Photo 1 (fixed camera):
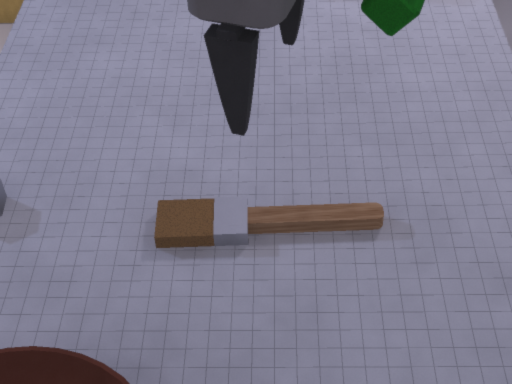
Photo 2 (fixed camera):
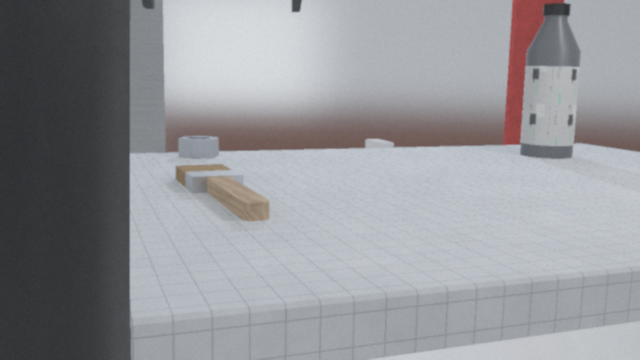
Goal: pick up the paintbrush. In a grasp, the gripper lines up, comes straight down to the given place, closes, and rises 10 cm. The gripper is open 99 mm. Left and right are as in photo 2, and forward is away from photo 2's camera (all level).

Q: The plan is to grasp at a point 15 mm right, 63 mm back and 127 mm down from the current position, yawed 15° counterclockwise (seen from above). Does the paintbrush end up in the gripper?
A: Yes
